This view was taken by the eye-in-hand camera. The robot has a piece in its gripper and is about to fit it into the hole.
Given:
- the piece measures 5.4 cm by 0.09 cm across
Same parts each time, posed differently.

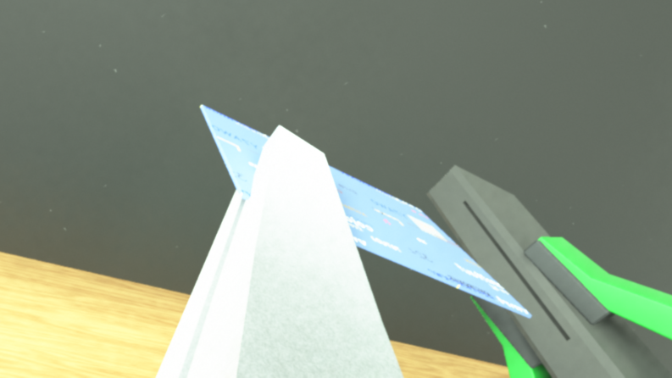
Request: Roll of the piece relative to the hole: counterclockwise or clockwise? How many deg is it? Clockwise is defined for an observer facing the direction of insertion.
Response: Counterclockwise, 13.3 degrees
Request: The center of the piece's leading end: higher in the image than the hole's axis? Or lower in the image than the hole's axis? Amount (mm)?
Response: Lower, 3.1 mm

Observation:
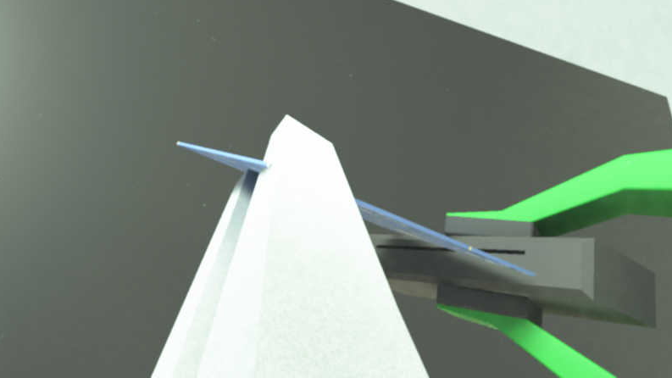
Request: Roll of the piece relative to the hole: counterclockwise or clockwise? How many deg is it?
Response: Clockwise, 13.9 degrees

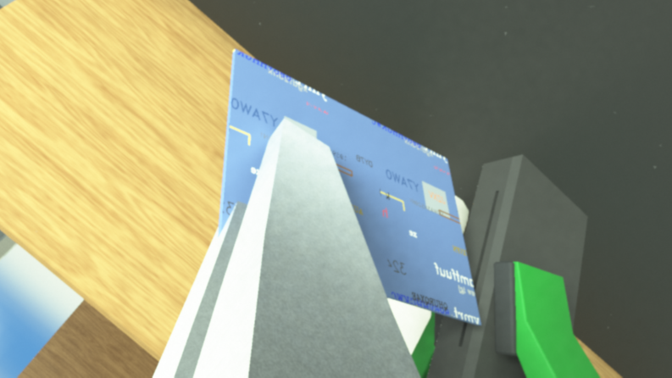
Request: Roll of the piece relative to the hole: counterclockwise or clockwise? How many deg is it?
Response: Counterclockwise, 14.5 degrees
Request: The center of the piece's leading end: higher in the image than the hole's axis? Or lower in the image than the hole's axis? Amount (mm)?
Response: Higher, 2.8 mm

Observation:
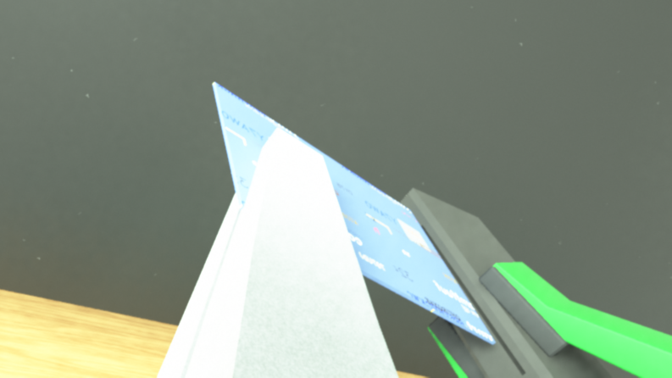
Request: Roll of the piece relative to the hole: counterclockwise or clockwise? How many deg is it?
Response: 0.0 degrees
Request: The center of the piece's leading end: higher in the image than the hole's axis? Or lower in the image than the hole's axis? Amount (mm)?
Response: Higher, 4.1 mm

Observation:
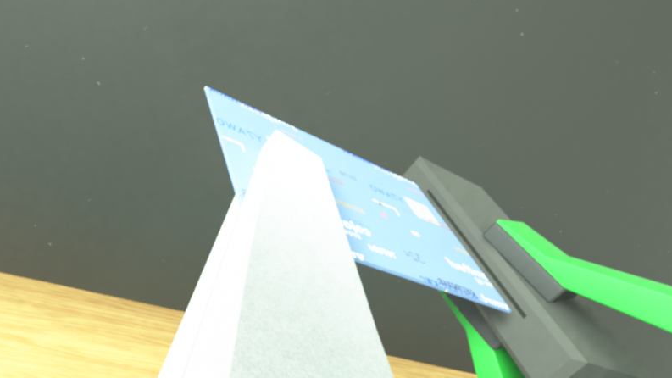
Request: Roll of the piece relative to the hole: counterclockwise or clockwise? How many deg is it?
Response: 0.0 degrees
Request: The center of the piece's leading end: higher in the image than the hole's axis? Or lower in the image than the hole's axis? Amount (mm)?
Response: 0.0 mm

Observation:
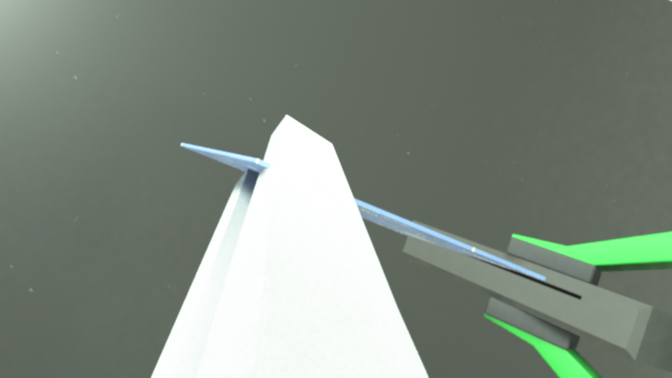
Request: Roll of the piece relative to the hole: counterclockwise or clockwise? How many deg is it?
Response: Counterclockwise, 2.5 degrees
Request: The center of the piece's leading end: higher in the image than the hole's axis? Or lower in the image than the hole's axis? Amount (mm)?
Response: Lower, 0.1 mm
